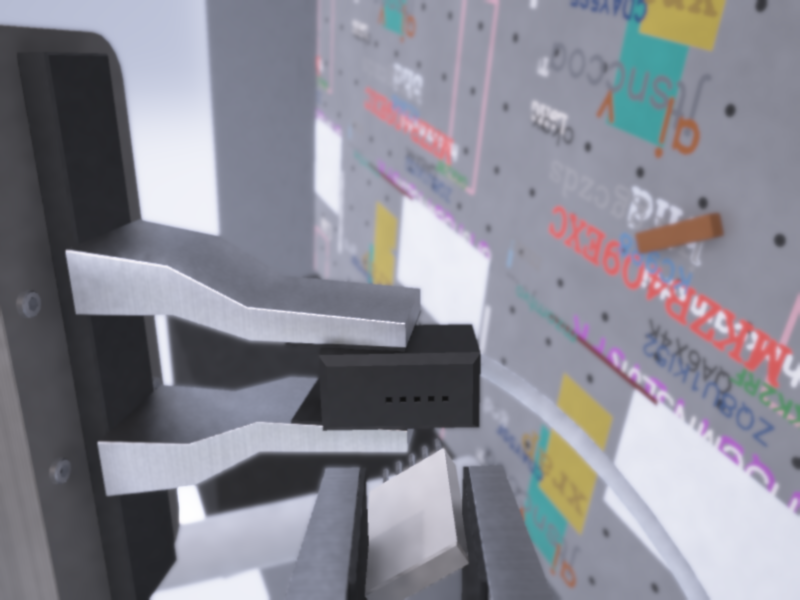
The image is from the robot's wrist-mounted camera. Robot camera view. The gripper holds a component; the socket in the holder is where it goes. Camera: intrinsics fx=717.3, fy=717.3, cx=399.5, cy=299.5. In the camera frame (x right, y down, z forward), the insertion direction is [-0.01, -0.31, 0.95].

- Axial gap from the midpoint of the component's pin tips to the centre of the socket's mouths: 11.9 mm

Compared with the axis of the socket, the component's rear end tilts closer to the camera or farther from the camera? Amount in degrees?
3° closer

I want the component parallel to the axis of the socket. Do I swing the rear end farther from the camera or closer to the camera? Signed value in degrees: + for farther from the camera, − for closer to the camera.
3

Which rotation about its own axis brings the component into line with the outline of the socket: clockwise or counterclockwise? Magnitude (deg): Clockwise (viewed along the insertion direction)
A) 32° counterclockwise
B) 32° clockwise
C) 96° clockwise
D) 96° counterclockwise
B

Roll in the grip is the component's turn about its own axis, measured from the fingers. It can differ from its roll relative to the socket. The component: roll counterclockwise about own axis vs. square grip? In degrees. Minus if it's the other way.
32
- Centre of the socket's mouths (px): (417, 399)
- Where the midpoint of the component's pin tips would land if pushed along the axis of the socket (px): (410, 421)
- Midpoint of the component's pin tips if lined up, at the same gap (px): (419, 431)

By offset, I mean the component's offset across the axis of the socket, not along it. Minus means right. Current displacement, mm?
1.5 mm

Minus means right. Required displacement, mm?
-1.5 mm
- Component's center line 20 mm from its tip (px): (414, 522)

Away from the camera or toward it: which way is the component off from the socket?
away

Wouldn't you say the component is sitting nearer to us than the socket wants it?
No
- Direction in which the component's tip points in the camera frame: [0.00, -0.26, 0.97]
